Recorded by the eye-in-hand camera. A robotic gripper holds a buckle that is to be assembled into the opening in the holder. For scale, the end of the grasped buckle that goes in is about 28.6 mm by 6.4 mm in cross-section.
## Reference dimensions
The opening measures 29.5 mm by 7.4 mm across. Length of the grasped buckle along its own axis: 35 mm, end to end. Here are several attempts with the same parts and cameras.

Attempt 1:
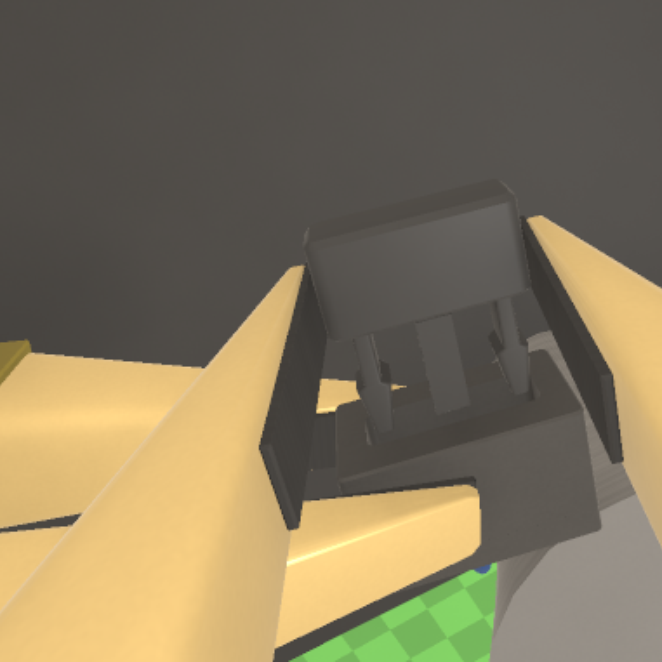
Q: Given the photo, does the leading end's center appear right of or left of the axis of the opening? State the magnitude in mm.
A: Right, 0.1 mm
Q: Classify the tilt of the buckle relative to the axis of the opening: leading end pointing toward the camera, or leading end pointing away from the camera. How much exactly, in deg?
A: 0 degrees
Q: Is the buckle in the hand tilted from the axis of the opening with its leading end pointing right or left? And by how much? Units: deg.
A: 0 degrees

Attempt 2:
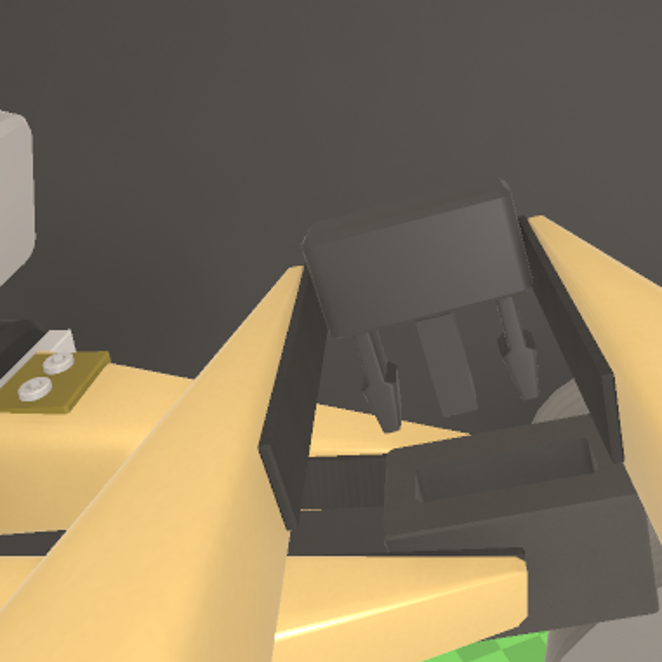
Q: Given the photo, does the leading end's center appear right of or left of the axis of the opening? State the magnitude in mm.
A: Left, 4.7 mm
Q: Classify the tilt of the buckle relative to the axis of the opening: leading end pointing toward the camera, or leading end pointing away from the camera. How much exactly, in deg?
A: Toward, 5 degrees
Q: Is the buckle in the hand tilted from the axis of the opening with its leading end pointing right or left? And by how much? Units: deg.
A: Right, 3 degrees

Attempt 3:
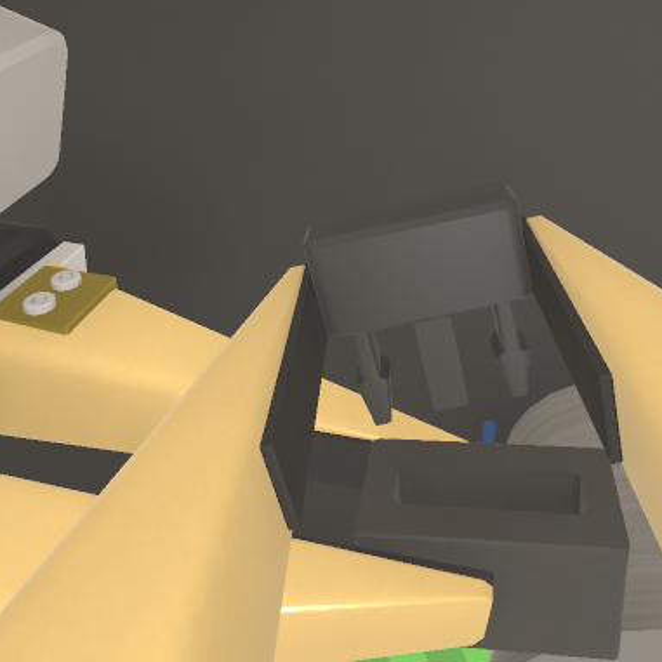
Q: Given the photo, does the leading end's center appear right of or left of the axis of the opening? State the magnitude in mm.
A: Left, 5.7 mm
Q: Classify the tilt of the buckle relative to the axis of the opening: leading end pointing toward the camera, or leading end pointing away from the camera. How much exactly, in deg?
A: Toward, 2 degrees
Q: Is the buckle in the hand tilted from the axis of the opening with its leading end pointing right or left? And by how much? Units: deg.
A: Right, 8 degrees

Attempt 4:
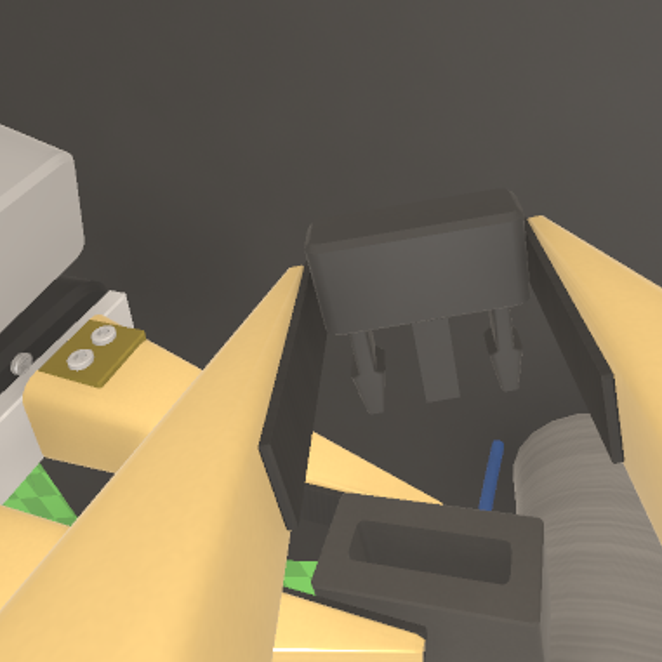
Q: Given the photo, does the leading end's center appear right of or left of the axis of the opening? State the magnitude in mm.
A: Right, 7.7 mm
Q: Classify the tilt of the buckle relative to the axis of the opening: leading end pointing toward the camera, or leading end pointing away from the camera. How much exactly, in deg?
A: 0 degrees
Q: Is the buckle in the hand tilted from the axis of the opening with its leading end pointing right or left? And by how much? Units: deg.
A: 0 degrees

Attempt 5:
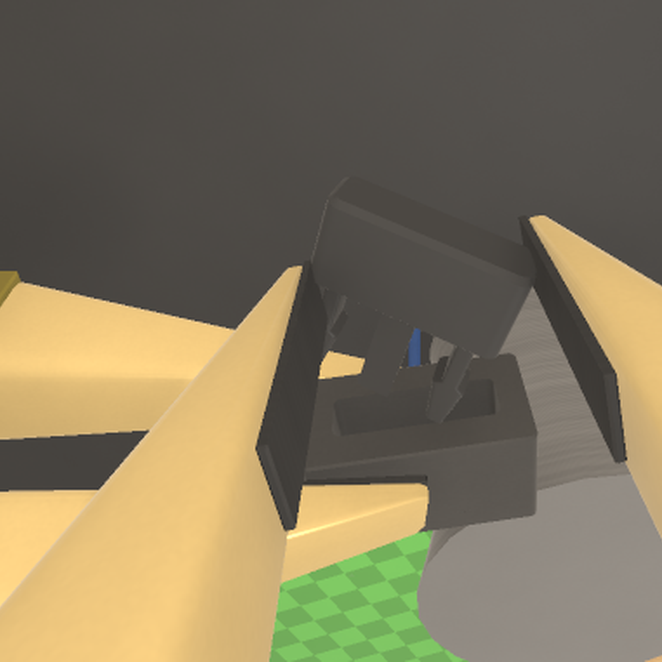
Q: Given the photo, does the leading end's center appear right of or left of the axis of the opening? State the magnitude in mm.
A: Left, 5.7 mm
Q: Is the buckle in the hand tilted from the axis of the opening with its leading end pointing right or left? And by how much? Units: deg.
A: Left, 22 degrees

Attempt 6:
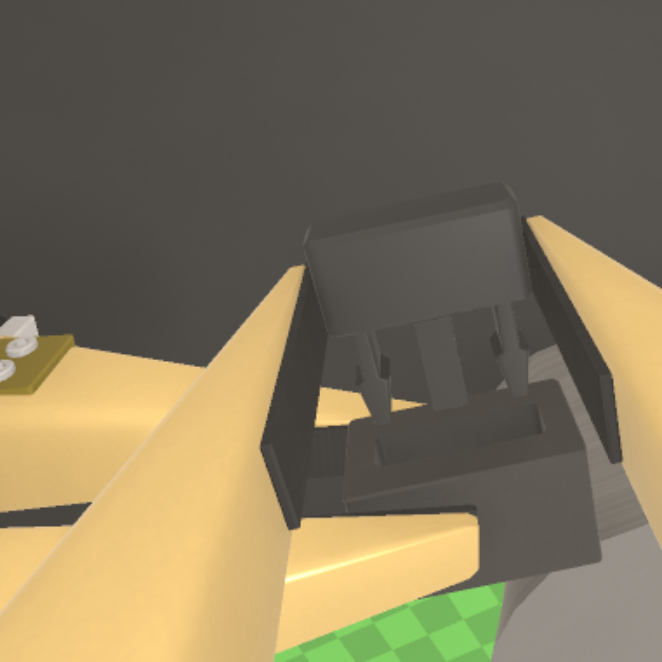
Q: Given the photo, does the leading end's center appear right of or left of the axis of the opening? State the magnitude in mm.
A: 0.0 mm
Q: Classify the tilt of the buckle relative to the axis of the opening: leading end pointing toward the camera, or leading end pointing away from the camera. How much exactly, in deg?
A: 0 degrees
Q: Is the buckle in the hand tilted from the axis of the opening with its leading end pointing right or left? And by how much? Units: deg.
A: 0 degrees

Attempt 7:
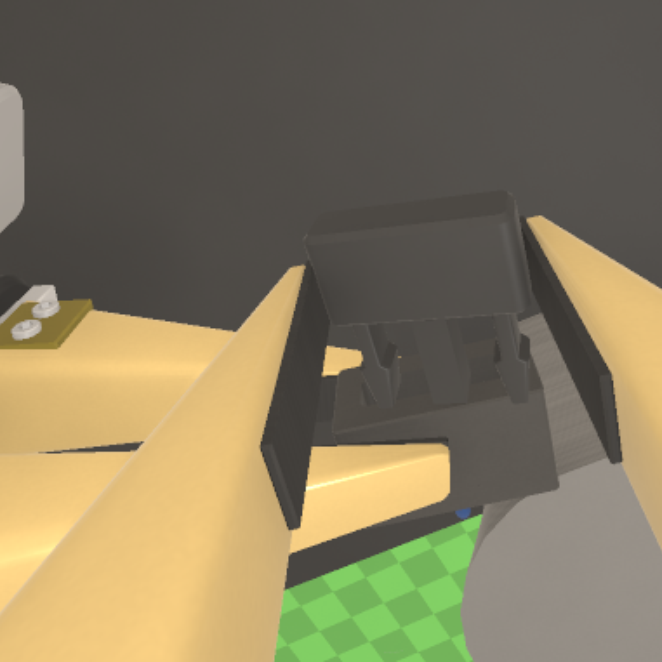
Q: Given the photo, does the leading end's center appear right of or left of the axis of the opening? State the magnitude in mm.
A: Right, 3.0 mm
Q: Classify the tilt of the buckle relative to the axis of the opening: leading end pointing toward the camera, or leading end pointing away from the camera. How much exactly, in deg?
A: Away, 2 degrees
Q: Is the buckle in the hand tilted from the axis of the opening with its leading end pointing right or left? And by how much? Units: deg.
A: Right, 2 degrees

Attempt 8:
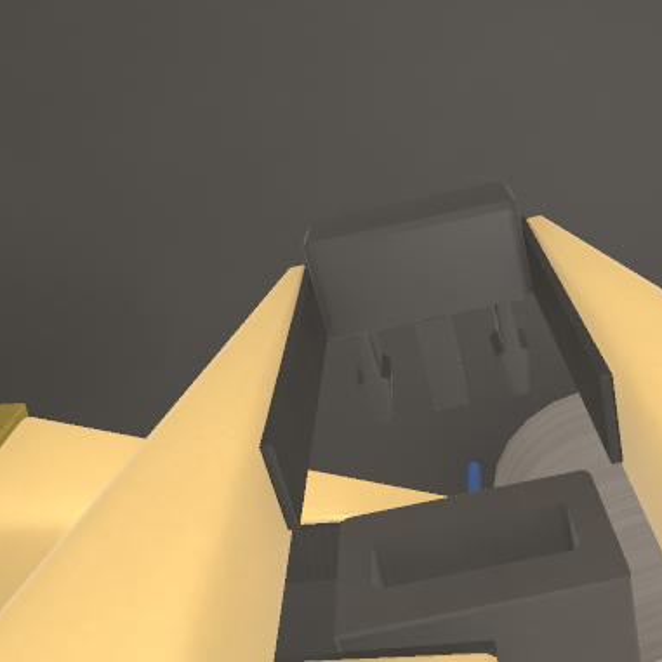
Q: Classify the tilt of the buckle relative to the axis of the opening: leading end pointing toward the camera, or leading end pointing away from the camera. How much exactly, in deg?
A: Away, 1 degree
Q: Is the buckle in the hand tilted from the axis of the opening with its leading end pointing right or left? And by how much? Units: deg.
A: Right, 1 degree
